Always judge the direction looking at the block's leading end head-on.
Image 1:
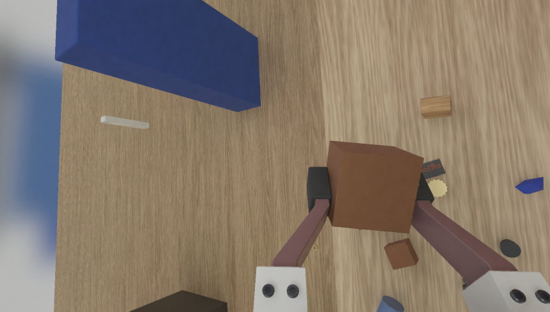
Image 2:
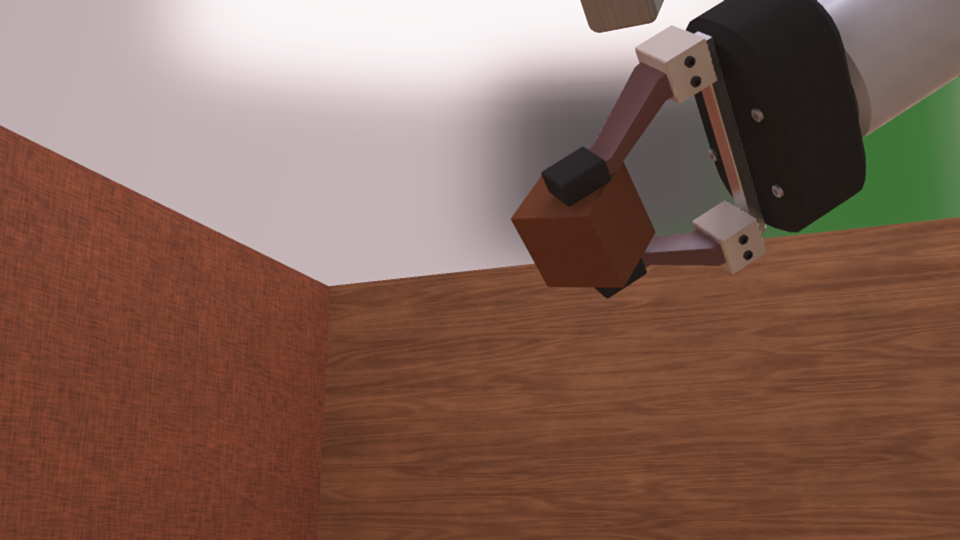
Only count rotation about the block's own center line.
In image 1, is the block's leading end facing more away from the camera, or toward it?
away
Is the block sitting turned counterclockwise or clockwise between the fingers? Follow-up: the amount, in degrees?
5 degrees counterclockwise
